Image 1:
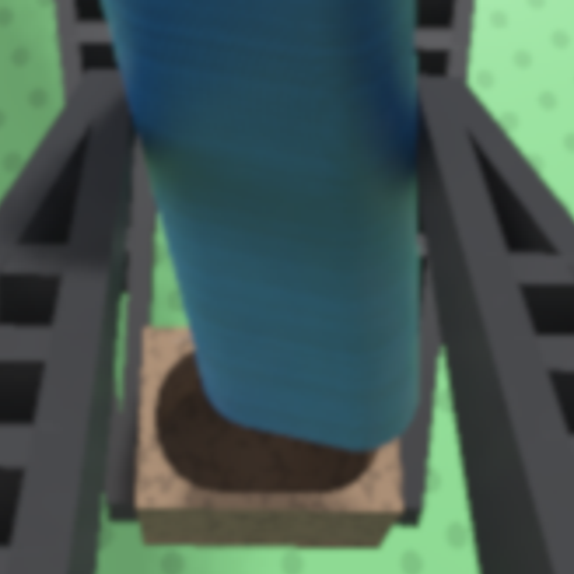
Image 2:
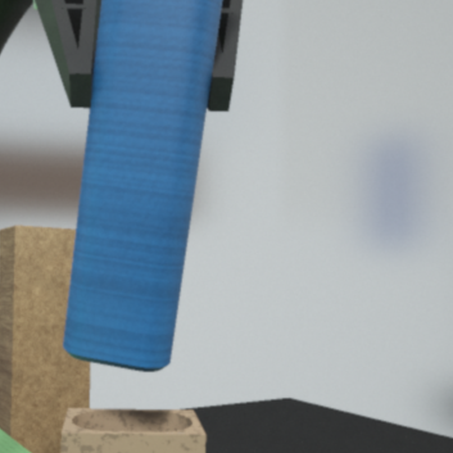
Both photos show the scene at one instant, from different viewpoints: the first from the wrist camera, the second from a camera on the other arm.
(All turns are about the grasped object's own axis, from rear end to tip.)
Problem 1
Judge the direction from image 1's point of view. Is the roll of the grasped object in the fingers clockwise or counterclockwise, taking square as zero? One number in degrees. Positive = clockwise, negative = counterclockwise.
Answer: 12
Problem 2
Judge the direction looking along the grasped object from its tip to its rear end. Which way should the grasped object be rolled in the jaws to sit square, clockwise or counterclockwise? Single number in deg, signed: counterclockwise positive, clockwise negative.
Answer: -12
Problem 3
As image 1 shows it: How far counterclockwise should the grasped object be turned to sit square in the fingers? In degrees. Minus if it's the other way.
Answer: 12
